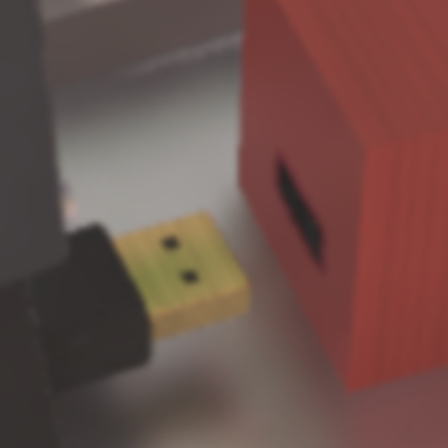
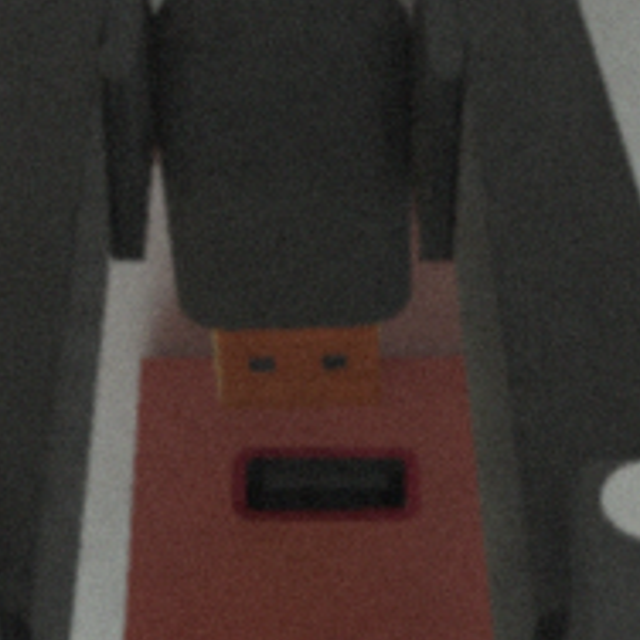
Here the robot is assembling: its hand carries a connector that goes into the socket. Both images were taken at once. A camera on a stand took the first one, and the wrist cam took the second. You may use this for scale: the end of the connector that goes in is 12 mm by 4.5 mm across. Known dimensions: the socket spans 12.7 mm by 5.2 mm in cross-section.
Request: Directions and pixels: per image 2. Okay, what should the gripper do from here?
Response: Swing the connector's rear end 2.7° right, pivoting on its tip. Shift the connector 2 mm right and 3 mm towards the camera. Then push it straight in.
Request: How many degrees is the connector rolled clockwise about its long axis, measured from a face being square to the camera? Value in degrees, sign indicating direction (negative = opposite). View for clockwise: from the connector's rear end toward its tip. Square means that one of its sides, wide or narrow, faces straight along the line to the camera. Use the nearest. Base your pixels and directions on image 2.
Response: 2.5
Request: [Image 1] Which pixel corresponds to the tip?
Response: [228, 260]
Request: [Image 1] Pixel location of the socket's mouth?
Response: [299, 210]
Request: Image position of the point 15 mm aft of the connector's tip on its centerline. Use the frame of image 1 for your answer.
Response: [99, 299]
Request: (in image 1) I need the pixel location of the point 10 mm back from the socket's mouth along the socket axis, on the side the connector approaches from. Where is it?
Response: [214, 231]
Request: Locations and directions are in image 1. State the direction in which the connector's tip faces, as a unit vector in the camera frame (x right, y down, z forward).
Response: [0.92, -0.22, 0.32]
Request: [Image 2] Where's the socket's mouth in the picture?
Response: [325, 484]
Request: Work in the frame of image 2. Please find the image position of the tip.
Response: [300, 387]
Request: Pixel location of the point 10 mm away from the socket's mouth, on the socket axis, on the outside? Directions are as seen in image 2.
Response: [328, 407]
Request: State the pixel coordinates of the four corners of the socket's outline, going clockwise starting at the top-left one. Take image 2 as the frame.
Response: [245, 457], [405, 457], [408, 510], [244, 511]
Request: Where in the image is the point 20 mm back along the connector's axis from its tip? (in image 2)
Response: [289, 206]
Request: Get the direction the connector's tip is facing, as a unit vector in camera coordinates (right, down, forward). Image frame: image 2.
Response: [0.05, 0.76, 0.65]
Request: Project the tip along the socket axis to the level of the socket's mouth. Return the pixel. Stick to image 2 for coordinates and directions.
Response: [300, 456]
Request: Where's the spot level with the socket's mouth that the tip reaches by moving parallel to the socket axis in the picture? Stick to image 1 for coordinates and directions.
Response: [305, 240]
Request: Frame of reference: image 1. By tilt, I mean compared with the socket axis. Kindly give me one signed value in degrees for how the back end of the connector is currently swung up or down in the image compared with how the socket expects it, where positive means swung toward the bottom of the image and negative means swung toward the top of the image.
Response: +2.1°
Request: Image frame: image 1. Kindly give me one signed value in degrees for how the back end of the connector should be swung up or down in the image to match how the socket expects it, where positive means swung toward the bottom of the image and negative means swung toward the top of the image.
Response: -2.1°
